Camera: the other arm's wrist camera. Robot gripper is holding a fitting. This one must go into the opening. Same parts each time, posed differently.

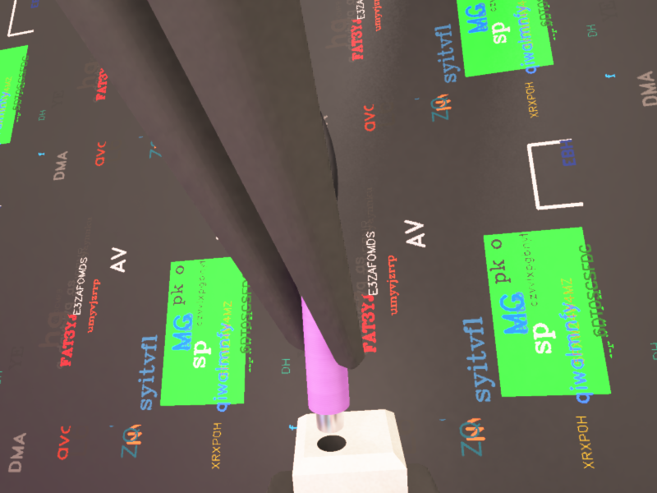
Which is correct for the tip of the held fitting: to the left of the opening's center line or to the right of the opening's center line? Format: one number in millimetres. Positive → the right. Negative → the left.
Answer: 0
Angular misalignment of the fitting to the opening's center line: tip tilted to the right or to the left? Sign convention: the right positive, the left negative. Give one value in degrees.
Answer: 0
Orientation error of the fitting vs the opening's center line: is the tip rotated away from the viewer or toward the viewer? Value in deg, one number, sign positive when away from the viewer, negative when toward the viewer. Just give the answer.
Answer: 0
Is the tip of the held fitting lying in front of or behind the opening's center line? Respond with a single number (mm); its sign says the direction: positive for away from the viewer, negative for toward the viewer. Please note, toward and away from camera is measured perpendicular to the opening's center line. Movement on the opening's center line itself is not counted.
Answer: 0
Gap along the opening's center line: 4 mm

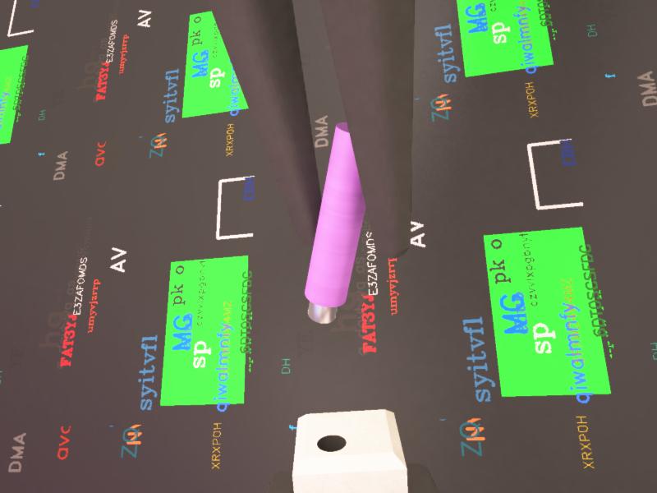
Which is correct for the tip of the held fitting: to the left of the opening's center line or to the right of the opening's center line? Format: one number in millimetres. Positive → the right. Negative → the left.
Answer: 0
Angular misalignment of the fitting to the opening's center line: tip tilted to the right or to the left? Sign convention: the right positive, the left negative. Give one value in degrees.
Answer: -13
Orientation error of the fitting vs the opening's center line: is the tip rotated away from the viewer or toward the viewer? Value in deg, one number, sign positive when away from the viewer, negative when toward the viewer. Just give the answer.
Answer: 15
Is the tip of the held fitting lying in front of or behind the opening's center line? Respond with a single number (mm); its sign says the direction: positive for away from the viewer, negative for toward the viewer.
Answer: 5
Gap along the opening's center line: 29 mm

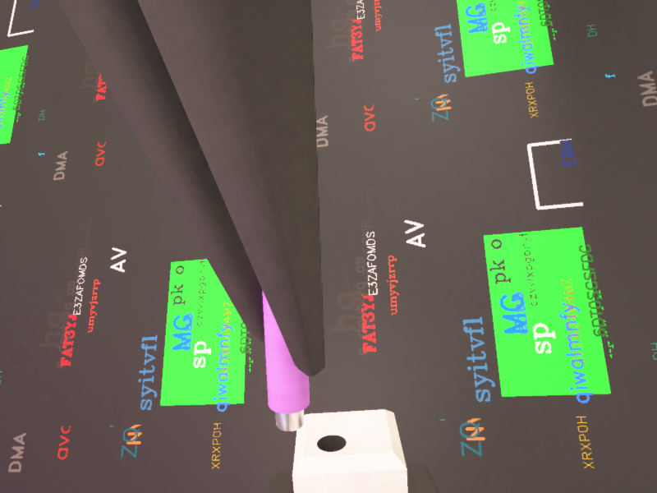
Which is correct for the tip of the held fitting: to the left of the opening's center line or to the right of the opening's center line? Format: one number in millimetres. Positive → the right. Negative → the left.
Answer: -9
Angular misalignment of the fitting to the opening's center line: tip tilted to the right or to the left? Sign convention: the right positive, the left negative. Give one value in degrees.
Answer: -2
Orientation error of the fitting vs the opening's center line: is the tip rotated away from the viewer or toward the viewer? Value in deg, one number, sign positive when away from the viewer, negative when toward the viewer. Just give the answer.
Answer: 2
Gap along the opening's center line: 6 mm

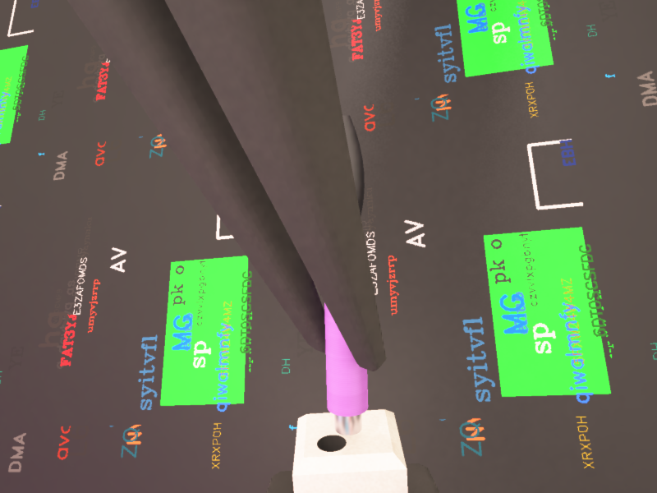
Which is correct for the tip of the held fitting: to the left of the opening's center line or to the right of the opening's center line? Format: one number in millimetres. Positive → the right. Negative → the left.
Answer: 4
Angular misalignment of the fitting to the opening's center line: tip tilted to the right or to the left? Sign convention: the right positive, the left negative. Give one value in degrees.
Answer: -2
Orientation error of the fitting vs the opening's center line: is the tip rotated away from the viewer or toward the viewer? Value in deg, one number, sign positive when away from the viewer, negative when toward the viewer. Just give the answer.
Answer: -2
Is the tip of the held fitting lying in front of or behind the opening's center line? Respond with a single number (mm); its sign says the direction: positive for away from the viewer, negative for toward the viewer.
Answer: 0
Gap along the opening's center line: 3 mm

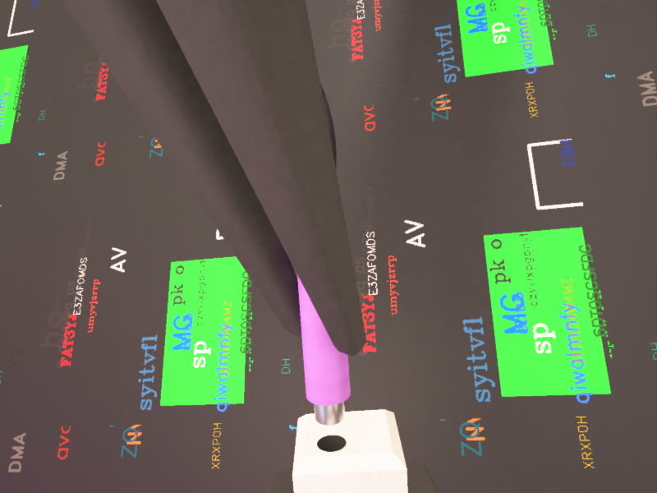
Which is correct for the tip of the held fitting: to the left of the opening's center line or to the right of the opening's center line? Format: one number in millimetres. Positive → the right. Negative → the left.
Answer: 0
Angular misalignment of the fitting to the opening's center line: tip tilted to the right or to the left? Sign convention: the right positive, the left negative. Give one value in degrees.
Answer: 0
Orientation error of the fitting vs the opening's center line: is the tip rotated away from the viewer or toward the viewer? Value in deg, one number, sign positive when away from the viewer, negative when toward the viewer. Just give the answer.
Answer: 0
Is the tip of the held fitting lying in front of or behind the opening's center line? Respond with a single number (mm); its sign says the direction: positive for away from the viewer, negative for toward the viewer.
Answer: -7
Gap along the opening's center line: 10 mm

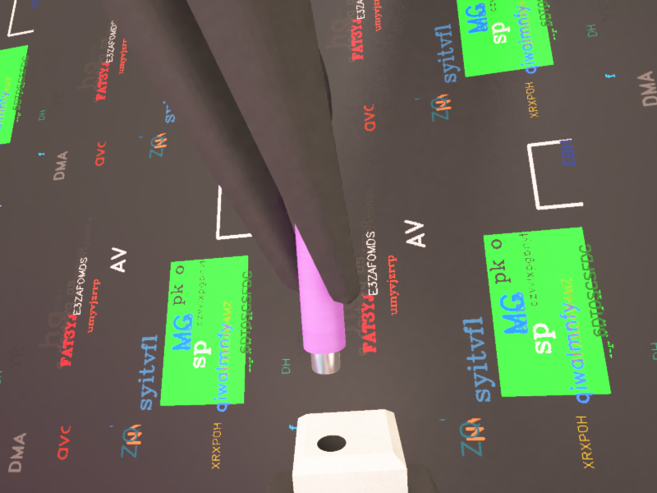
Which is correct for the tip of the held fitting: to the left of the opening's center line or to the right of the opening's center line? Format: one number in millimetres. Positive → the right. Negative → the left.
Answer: 0
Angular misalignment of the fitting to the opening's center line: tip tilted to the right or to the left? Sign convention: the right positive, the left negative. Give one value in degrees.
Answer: 0
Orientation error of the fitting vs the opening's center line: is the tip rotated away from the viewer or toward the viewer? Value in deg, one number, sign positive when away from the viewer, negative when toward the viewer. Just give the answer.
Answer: 0
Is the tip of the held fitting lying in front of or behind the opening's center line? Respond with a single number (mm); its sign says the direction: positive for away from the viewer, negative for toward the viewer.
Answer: 0
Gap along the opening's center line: 18 mm

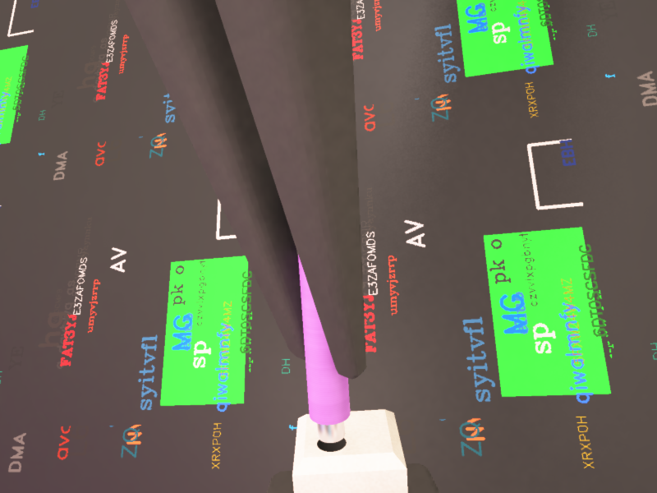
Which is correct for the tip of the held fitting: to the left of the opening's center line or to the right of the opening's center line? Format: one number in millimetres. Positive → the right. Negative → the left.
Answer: 0
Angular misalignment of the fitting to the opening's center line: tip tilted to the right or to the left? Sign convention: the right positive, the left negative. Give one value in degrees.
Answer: 0
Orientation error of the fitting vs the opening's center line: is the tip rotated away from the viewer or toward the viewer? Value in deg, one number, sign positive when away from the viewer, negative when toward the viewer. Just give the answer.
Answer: 0
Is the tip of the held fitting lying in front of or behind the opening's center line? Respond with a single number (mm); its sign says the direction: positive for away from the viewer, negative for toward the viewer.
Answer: 0
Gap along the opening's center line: 2 mm

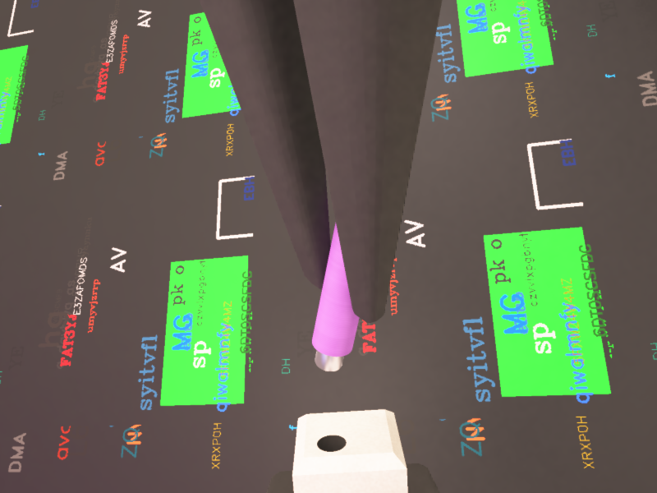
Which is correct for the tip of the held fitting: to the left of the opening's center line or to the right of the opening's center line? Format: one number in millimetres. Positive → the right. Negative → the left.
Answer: 1
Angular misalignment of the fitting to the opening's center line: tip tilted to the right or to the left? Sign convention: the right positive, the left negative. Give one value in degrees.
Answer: -13
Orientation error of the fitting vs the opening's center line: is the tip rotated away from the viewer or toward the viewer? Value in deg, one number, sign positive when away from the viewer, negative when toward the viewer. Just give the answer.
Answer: 14
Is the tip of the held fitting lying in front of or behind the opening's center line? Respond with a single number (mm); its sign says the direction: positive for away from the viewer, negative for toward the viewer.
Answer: 4
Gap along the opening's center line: 18 mm
